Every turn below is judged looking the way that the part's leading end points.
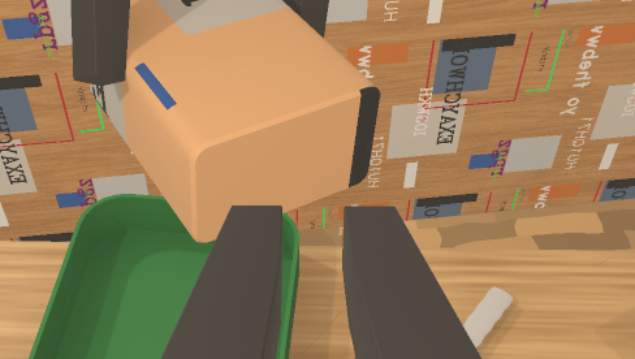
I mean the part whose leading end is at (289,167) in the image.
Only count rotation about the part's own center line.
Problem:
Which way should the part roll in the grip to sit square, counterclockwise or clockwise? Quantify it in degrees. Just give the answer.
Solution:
31 degrees counterclockwise
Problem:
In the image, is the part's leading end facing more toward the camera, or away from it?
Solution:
Toward
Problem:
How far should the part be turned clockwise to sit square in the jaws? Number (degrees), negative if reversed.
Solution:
-31
